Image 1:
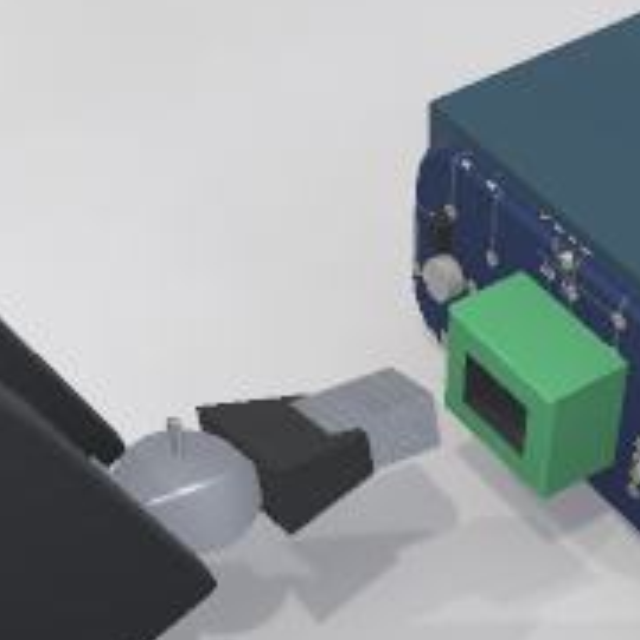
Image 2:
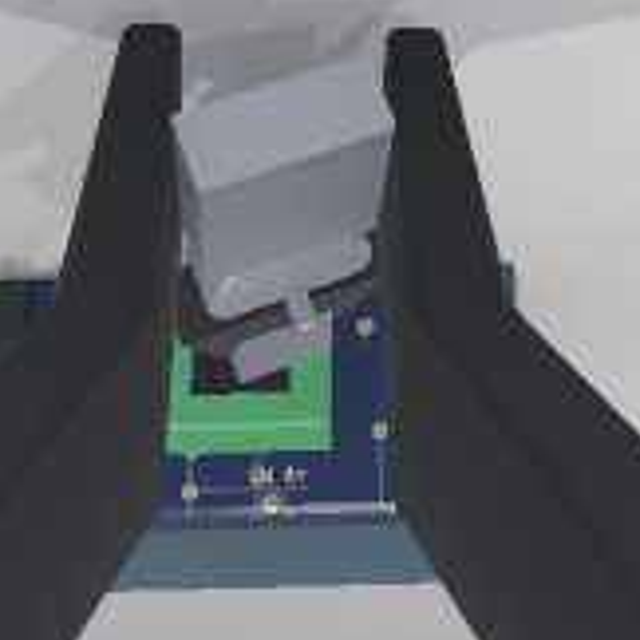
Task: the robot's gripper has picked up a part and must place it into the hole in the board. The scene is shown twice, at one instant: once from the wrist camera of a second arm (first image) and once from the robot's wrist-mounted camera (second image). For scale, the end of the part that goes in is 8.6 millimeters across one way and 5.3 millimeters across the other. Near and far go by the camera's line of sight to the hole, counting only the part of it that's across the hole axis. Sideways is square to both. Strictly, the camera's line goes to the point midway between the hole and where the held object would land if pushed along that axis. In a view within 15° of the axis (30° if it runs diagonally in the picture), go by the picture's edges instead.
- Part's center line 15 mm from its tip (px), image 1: [276, 457]

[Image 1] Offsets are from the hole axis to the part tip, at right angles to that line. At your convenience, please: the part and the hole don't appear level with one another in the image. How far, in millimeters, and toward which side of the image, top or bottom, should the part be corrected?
Toward the bottom, 3.2 mm

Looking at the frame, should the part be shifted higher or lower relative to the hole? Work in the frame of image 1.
Lower
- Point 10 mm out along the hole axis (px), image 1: [409, 446]

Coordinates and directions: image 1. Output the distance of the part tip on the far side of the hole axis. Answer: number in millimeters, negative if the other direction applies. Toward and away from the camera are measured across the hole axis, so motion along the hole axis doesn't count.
2.2

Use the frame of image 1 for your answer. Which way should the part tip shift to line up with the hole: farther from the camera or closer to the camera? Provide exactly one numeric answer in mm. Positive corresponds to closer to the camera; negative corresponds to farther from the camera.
2.2
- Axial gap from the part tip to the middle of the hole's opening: 6.3 mm
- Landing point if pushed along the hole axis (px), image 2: [281, 362]

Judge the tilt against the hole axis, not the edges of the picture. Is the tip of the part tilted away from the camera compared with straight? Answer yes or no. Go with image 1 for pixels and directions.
no

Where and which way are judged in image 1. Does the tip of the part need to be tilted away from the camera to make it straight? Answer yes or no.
yes

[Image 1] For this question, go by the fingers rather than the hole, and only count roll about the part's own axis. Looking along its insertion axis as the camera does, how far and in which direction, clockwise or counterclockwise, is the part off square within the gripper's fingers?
It's 20° counterclockwise off square in the fingers.

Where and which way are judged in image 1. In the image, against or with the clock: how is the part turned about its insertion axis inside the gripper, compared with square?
against the clock
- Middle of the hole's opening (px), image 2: [241, 360]
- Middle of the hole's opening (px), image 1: [494, 404]
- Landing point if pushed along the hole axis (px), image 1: [470, 379]

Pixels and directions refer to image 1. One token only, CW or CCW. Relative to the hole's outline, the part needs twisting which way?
CW
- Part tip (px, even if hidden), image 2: [274, 342]
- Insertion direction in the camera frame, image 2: [0.06, 0.49, 0.87]
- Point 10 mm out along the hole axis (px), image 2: [227, 327]
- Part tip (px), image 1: [416, 405]
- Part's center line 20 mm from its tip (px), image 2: [277, 266]

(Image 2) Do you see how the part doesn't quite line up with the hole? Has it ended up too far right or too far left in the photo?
It's ended up too far right.

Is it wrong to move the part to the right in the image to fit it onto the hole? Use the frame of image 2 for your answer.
Yes
